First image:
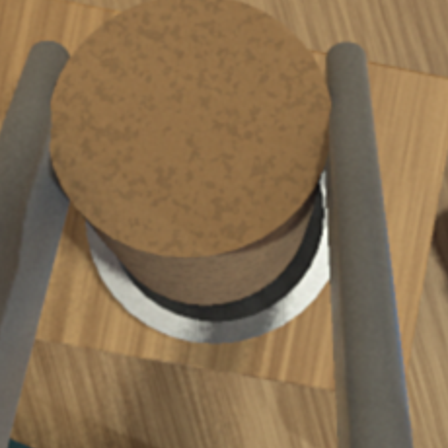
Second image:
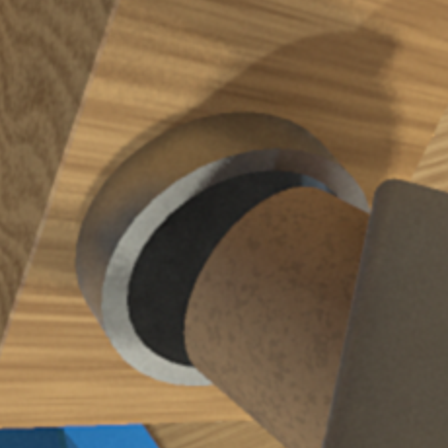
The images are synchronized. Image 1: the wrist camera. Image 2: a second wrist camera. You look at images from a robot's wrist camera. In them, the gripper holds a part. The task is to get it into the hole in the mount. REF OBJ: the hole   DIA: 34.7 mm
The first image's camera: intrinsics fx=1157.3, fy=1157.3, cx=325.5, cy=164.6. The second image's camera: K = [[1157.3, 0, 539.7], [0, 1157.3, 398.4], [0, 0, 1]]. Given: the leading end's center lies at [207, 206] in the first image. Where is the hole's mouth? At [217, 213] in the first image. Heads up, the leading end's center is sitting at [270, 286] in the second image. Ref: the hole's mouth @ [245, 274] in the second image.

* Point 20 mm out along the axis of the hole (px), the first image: [218, 214]
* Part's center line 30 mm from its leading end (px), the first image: [194, 136]
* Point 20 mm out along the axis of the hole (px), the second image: [311, 361]
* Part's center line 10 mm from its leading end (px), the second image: [322, 321]
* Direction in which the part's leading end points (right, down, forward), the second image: [-0.79, -0.52, 0.32]
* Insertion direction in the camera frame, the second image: [-0.57, -0.64, 0.51]
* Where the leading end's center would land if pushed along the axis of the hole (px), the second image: [254, 265]
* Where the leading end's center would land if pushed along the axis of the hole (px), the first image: [207, 206]
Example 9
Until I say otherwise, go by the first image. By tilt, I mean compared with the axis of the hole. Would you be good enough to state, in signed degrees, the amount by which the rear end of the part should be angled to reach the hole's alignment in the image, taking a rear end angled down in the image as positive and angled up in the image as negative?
+18°
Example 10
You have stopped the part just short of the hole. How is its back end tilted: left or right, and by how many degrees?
Left, 4°
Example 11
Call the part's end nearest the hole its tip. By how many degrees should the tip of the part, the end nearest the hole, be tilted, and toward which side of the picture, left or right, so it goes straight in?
4° to the left
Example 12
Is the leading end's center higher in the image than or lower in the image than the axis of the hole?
Higher
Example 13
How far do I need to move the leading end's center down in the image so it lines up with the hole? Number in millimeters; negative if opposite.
1.0
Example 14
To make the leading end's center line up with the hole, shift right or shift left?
Right
